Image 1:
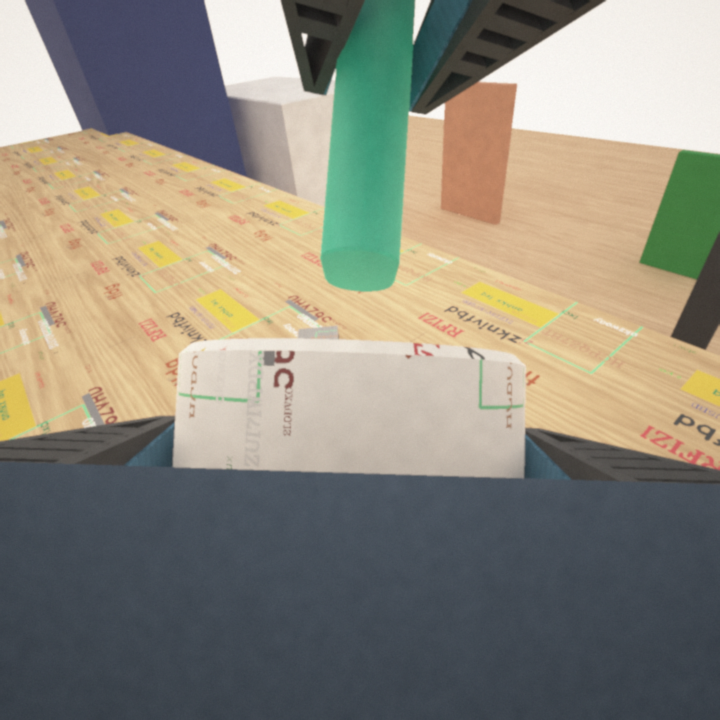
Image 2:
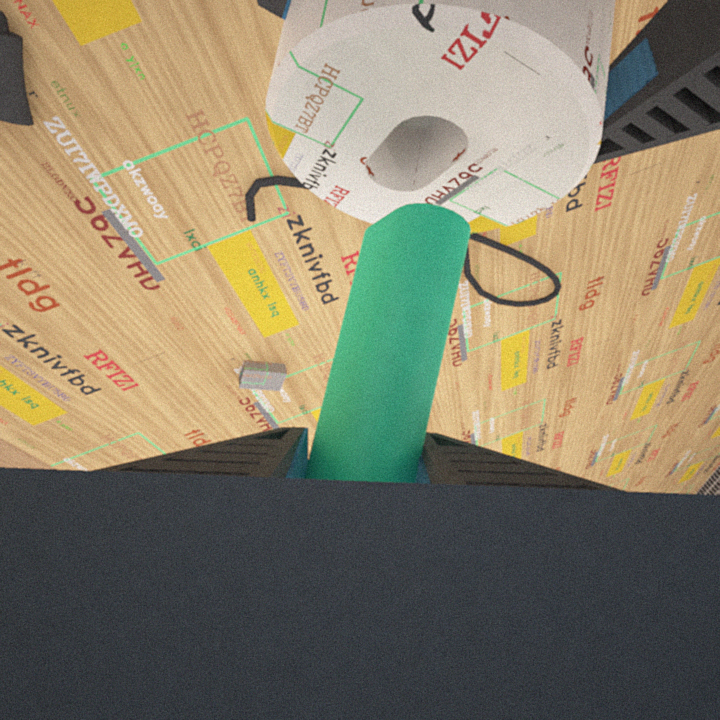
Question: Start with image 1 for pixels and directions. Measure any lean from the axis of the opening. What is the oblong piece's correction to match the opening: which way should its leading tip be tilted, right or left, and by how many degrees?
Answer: Right, 2.0 degrees
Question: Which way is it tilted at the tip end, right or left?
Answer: left
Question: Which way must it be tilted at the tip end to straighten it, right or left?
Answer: right
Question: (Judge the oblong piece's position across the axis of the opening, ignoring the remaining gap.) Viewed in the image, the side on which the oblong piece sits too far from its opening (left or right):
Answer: Left
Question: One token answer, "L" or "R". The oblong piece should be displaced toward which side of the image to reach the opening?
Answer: R
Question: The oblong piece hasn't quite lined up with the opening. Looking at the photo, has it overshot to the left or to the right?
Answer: It has overshot to the left.
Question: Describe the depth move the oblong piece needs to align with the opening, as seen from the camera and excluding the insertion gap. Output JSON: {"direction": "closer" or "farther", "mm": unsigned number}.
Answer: {"direction": "farther", "mm": 2.0}
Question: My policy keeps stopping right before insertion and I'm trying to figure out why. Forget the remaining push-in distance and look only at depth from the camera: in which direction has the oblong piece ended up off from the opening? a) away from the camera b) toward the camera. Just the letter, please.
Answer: b
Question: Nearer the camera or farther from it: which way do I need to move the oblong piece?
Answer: Farther from it.
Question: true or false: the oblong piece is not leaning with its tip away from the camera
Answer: true
